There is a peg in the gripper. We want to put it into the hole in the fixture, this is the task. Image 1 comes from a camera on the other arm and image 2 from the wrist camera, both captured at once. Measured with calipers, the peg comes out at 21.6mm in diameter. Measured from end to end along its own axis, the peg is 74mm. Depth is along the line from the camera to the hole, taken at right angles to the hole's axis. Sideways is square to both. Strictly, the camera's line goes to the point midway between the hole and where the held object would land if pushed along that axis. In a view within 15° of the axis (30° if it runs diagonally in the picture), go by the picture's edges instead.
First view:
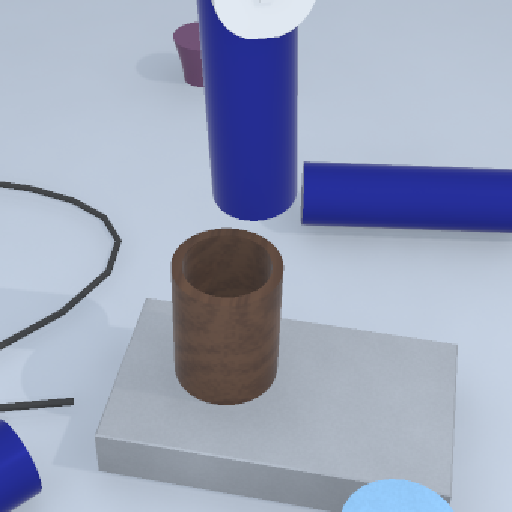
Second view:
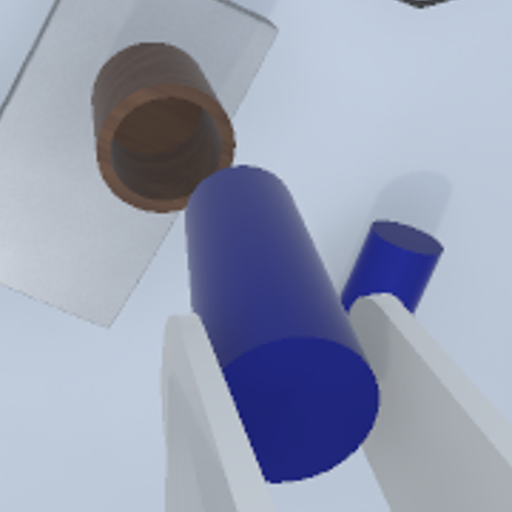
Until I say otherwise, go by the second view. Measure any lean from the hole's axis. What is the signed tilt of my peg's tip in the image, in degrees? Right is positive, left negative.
3°
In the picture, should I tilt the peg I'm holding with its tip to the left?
Yes
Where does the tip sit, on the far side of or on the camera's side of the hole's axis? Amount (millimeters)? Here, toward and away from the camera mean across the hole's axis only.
15 mm to the far side
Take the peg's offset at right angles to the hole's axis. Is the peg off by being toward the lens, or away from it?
Away from the lens, 15 mm.
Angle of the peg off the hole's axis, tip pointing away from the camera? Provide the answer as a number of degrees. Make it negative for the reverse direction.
6
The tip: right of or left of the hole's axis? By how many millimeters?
9 mm right
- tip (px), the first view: (254, 190)
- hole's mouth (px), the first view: (227, 265)
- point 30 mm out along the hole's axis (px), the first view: (228, 170)
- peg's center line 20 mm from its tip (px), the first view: (252, 131)
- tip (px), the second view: (240, 217)
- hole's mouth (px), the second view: (166, 150)
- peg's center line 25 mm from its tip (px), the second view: (252, 264)
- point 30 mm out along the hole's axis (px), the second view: (184, 208)
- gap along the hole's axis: 11 mm
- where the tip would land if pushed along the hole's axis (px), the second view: (230, 195)
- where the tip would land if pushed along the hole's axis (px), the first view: (253, 224)
